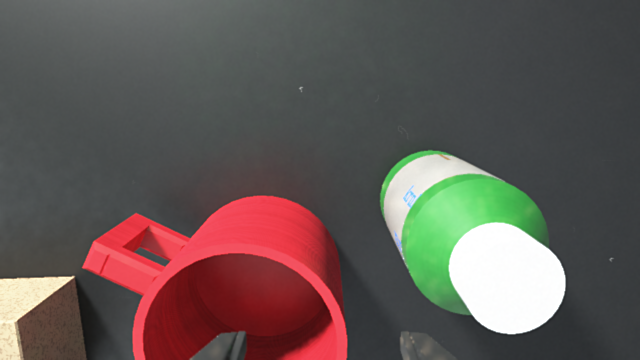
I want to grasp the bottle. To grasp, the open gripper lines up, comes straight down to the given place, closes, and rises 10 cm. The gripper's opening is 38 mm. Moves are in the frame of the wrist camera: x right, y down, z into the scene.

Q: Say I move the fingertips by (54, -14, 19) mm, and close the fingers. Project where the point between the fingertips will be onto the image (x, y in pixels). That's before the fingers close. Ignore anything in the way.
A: (511, 269)

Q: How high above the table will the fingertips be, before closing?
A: 106 mm

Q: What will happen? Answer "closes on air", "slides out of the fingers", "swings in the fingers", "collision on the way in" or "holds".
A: holds
